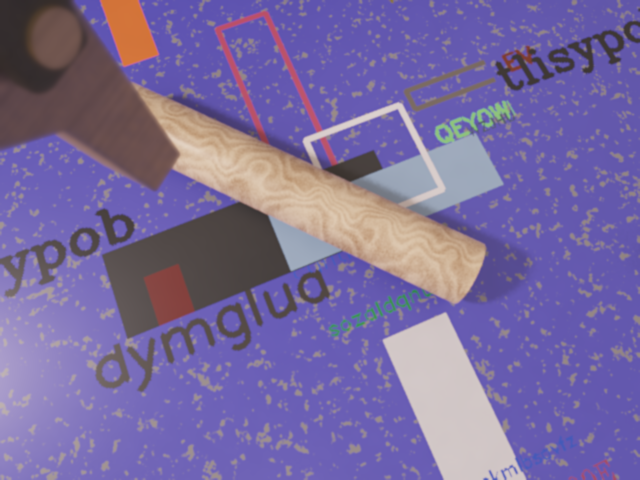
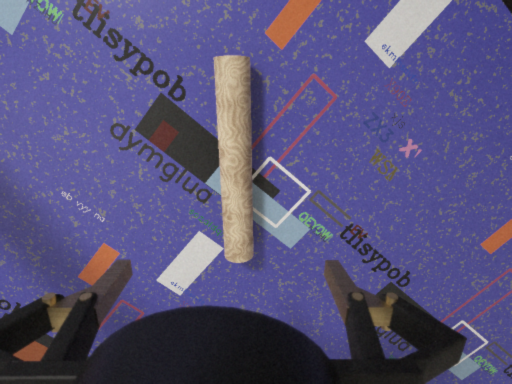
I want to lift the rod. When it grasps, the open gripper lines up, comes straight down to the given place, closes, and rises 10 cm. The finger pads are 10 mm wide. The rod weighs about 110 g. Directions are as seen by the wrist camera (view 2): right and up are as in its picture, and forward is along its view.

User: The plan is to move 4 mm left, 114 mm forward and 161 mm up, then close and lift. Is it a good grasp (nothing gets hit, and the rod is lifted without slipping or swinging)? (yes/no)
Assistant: yes

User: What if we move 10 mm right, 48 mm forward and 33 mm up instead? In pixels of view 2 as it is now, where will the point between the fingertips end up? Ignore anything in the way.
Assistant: [249, 203]

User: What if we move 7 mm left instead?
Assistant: [215, 267]

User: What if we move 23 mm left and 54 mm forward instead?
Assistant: [204, 247]

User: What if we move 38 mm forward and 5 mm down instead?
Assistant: [234, 259]

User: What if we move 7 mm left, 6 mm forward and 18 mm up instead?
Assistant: [217, 232]

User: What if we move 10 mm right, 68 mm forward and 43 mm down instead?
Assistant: [250, 299]

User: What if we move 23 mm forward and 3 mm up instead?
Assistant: [232, 252]
